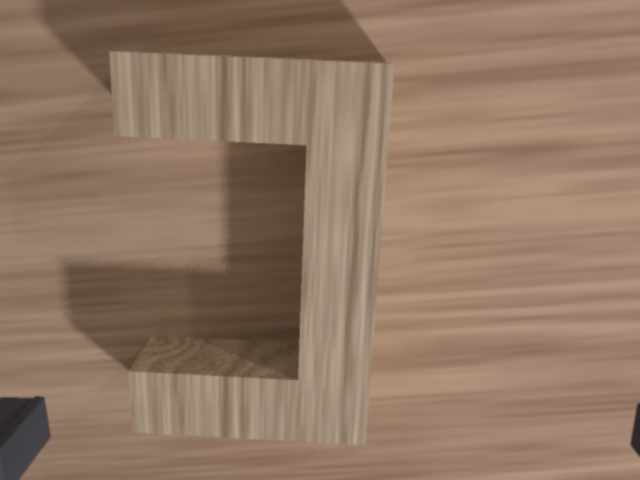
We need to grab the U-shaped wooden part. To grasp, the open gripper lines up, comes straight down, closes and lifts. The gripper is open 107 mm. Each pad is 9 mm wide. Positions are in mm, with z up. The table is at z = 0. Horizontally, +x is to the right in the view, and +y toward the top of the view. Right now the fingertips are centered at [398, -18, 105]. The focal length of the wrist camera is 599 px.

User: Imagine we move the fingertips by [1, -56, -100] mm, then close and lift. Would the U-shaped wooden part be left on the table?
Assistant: Yes.
